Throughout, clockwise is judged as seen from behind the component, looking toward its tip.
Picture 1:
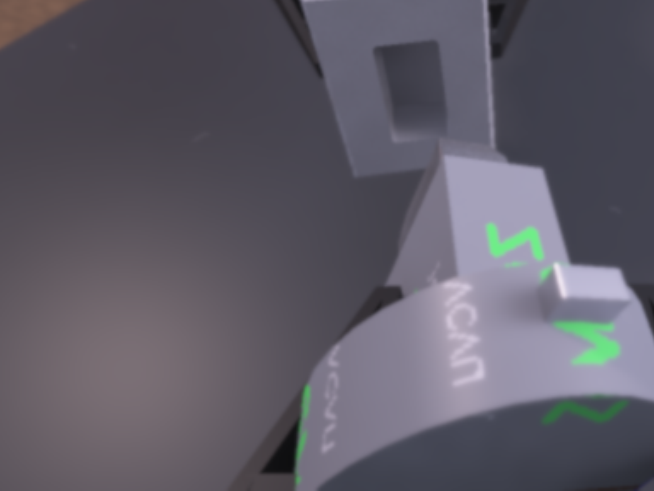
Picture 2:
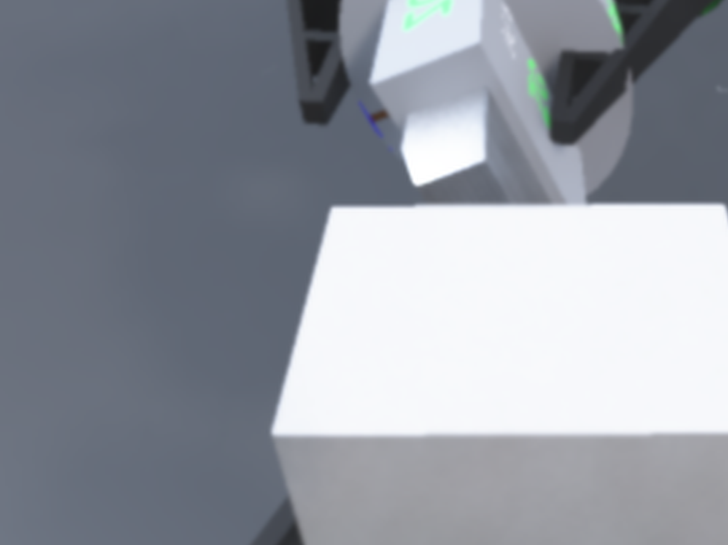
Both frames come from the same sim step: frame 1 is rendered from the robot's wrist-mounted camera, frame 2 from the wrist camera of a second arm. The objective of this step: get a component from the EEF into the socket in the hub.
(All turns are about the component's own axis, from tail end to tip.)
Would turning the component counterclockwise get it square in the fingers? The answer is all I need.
yes

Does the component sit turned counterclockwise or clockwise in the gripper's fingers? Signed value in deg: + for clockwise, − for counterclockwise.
23
